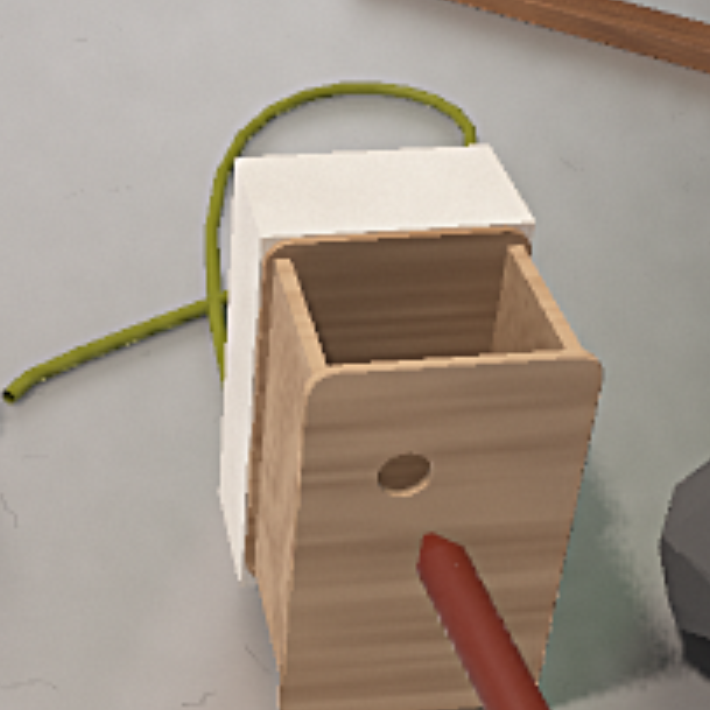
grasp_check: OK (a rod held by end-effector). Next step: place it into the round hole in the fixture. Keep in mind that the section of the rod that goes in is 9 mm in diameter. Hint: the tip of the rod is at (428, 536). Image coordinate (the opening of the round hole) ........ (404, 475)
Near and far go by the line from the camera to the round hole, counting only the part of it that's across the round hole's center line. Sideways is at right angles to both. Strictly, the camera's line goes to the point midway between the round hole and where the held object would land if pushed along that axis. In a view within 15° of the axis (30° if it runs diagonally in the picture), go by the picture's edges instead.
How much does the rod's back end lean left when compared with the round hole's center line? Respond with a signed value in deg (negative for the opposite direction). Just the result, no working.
-5
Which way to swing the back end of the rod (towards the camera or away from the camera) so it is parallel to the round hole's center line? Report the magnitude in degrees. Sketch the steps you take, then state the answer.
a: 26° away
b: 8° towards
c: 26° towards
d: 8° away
Tip at (428, 536)
30 mm back along its center line: (505, 687)
If it were straight, that would be at (482, 679)
The difference has a component of 17.6 px away from the camera
At about 4.26 px/mm, that's 17.6 / 4.26 = 4.1 mm
Its back end leans asin(4.1 / 30) = 8° that way, so its tip points towards the camera
Answer: b
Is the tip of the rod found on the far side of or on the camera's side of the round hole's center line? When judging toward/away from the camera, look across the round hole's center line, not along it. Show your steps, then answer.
Tip at (428, 536), round hole at (404, 475)
Gap along the axis ≈ 19.0 mm
Pushed straight in, it lands at (399, 460)
Its miss has a component of 15.9 px towards the camera
Scale that way ≈ 4.06 px/mm
Offset = 15.9 / 4.06 = 3.9 mm
Answer: Camera's side
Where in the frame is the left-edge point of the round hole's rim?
(377, 484)
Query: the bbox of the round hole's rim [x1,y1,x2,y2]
[376, 453, 432, 496]
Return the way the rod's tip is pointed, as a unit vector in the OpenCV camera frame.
[-0.24, -0.59, 0.77]
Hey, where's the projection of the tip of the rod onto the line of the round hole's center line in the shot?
(433, 552)
